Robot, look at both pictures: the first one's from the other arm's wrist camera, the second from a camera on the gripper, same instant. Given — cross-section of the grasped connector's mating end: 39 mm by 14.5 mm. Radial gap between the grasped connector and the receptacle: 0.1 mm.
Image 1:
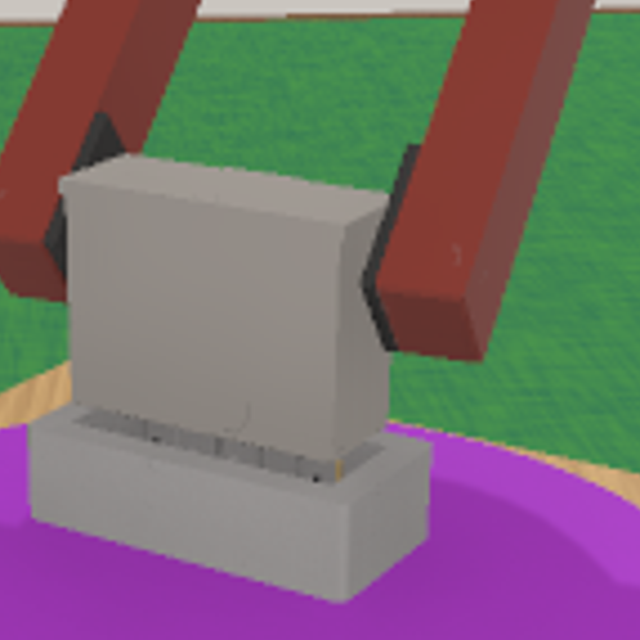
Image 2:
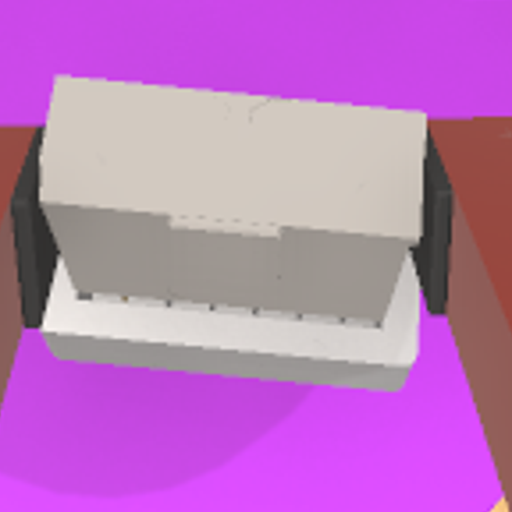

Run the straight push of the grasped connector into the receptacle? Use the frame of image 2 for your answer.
Yes. It's lined up and straight, so guide it straight in.
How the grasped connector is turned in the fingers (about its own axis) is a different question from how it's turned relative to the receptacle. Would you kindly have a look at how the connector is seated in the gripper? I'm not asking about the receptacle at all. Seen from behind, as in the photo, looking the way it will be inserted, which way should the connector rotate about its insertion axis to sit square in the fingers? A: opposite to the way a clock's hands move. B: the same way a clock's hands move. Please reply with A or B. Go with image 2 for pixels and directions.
A
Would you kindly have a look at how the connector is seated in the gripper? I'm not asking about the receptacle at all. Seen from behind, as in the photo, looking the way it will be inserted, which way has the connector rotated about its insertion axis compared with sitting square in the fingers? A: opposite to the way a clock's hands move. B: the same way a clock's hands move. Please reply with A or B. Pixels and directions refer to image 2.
B
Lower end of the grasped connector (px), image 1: (226, 415)
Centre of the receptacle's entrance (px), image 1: (226, 434)
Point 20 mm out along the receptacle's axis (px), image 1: (227, 284)
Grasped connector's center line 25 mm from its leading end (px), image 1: (228, 225)
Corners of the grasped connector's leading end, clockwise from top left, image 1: (71, 404), (133, 372), (387, 428), (332, 465)
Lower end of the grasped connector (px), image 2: (236, 253)
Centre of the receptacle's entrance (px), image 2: (236, 260)
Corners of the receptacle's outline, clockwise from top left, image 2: (94, 194), (389, 223), (382, 329), (76, 299)
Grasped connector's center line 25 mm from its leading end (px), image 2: (234, 174)
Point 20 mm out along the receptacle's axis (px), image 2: (234, 201)
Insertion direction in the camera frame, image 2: [-0.05, 0.40, 0.91]
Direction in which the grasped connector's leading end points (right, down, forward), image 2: [-0.06, 0.41, 0.91]
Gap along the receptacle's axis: 0.26 cm
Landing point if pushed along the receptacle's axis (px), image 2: (236, 260)
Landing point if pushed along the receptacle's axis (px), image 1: (226, 434)
